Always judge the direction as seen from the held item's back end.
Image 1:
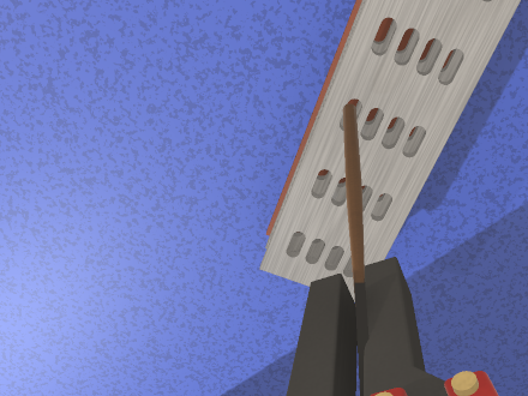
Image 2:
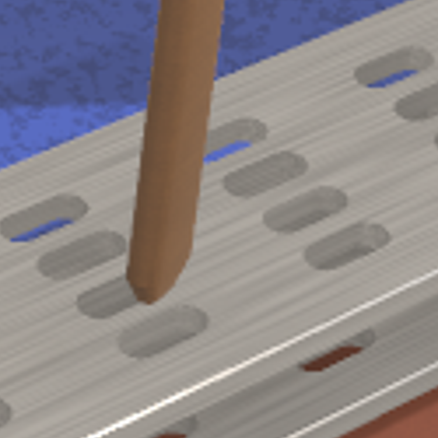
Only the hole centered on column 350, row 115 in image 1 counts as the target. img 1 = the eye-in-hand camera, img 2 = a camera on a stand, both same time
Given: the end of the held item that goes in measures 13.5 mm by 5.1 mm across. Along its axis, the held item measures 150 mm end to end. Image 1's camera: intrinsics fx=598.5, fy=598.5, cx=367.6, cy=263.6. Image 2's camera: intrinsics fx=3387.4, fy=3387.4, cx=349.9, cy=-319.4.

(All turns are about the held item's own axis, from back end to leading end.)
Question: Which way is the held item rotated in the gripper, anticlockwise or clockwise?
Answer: clockwise
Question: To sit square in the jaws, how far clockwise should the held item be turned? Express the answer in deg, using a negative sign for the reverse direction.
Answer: -18
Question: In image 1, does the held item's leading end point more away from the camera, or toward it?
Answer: away
